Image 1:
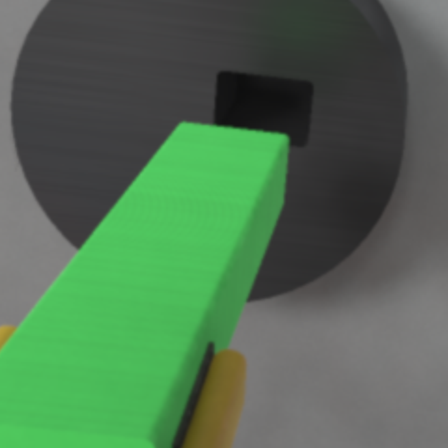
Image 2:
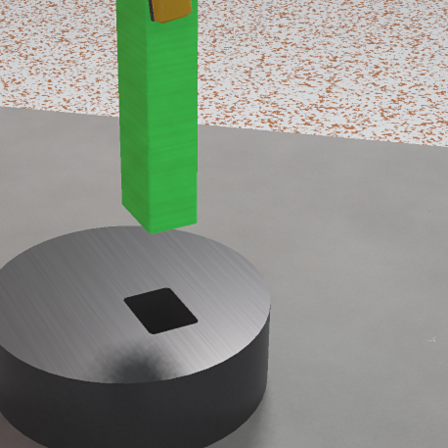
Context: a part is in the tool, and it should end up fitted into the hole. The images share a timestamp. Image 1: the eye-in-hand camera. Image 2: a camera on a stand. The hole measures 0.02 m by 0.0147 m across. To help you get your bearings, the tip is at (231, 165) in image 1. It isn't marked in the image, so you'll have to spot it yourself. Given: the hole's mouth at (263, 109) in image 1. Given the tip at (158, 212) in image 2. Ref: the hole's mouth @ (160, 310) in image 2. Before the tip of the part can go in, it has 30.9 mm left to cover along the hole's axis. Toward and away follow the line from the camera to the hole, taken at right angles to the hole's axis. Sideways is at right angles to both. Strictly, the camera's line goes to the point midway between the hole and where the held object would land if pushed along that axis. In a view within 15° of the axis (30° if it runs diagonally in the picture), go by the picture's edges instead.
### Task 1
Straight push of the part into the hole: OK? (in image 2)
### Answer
Yes. It's lined up and straight, so guide it straight in.
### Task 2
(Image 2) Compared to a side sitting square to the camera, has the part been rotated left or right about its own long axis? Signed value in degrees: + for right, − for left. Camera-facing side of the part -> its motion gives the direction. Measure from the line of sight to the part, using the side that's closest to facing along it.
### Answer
+24.5
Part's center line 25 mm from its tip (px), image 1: (195, 229)
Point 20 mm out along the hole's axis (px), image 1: (243, 143)
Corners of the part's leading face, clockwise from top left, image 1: (178, 121), (289, 135), (282, 208), (174, 195)
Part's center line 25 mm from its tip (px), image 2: (157, 127)
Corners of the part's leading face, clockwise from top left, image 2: (120, 203), (167, 192), (198, 223), (150, 234)
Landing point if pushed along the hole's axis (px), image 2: (160, 310)
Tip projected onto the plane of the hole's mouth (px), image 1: (262, 109)
